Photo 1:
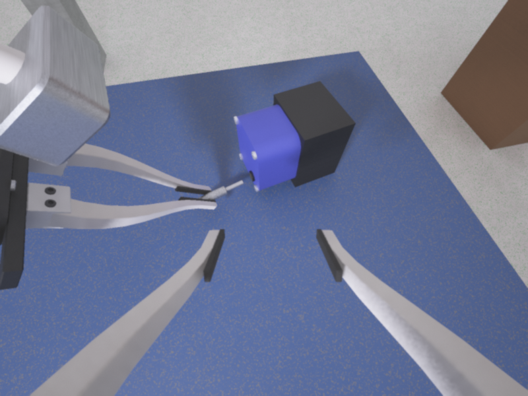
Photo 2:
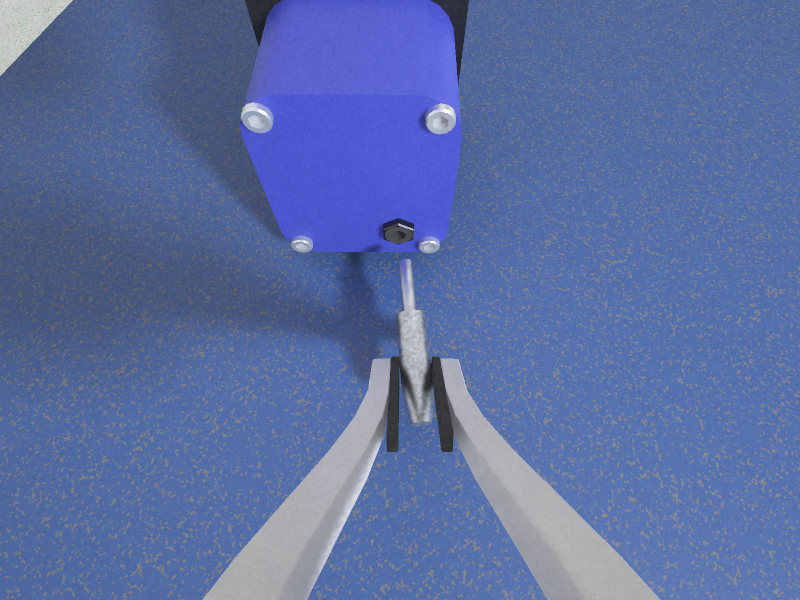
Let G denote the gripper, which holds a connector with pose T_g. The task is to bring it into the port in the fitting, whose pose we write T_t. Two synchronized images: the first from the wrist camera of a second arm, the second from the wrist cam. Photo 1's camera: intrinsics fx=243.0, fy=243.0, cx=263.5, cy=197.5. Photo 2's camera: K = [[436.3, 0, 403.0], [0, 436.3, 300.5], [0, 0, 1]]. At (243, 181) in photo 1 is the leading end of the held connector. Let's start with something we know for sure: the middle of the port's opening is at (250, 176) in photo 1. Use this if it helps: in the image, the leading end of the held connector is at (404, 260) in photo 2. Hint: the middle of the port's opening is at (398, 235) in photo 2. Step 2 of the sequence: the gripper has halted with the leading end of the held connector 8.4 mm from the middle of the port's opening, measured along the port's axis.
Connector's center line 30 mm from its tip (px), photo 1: (213, 195)
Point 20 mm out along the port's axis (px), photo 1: (230, 183)
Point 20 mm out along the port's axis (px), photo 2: (397, 293)
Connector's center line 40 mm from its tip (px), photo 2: (418, 393)
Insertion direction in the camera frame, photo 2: [0.01, -0.89, 0.46]
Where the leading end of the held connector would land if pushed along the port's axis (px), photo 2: (404, 237)
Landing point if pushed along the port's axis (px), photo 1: (251, 178)
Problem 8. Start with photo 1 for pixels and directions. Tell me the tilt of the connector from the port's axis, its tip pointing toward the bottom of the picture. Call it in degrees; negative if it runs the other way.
-5
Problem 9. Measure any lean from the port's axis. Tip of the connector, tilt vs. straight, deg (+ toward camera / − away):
-2°
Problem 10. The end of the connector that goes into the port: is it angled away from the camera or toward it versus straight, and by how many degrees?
Away from the camera, 2°
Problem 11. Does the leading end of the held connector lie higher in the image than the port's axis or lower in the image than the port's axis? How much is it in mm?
Lower, 2 mm
